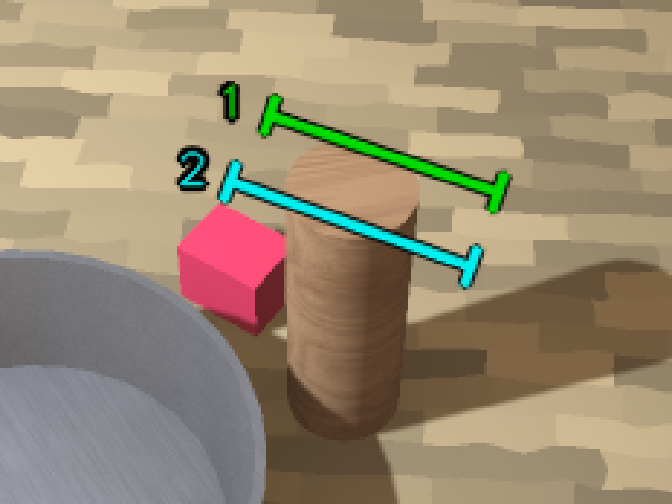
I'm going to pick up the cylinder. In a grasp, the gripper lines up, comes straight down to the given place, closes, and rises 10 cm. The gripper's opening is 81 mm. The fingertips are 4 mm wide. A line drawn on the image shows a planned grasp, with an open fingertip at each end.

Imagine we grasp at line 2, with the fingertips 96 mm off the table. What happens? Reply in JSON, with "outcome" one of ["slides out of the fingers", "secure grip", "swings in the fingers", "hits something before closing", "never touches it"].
{"outcome": "secure grip"}
